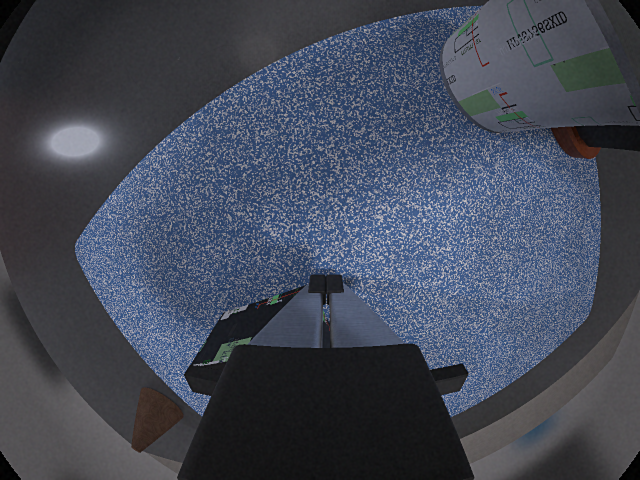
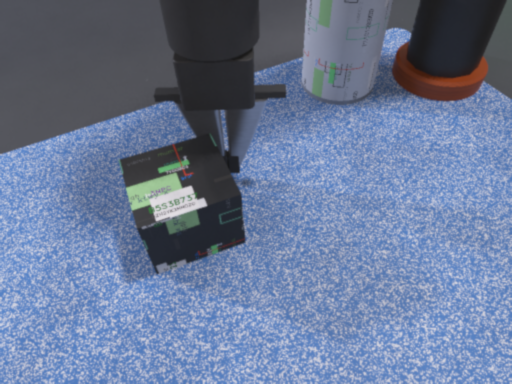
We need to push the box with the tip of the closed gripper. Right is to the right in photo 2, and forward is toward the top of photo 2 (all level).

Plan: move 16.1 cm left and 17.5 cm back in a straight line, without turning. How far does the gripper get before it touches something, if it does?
About 0.3 cm
